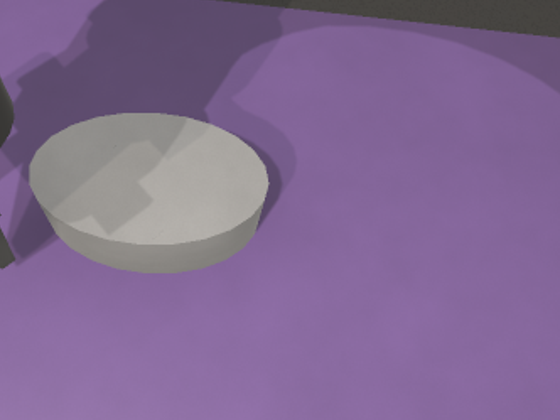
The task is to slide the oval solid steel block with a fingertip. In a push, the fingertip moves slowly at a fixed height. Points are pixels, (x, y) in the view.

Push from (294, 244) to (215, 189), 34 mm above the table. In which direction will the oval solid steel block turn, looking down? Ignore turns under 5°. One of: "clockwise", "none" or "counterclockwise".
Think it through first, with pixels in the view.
In the view, it goes mostly left.
The center of mass is at (150, 194). Projected to the push's height, it's at (148, 180).
The push's line passes above the center of mass.
Pushing left, above the center of mass, turns it counterclockwise.
Answer: counterclockwise
